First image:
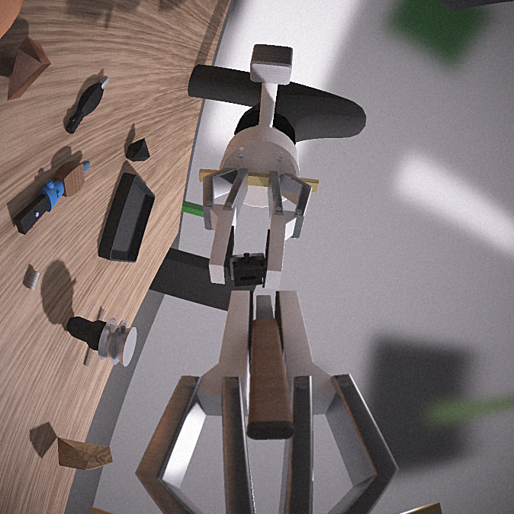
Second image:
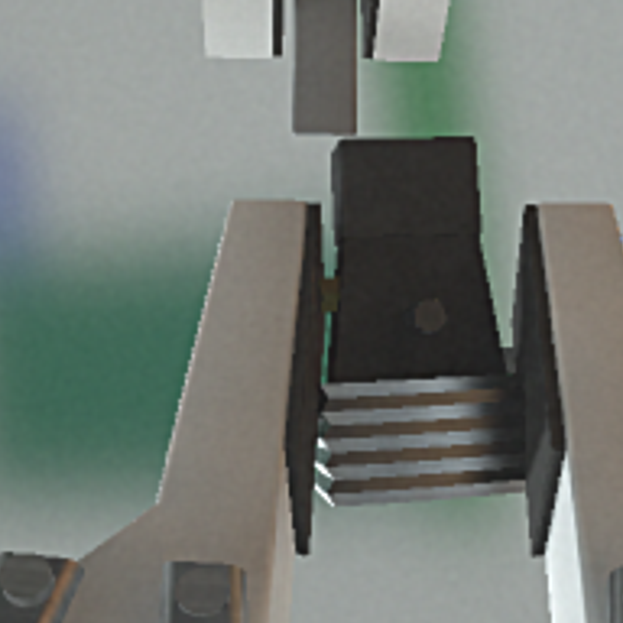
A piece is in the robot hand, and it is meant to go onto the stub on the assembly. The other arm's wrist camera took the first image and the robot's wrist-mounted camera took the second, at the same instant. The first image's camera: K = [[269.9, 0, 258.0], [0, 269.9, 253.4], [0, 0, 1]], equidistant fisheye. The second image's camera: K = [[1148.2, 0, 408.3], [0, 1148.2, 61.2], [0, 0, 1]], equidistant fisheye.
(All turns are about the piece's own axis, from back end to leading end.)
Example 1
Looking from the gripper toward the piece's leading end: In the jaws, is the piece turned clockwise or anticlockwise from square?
Clockwise

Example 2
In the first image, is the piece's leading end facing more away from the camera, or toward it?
Toward

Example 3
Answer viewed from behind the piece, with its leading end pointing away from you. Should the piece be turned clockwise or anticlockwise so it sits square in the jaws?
Anticlockwise

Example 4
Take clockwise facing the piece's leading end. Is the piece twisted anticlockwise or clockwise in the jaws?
Anticlockwise

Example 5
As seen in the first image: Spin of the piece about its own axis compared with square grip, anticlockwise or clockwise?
Anticlockwise
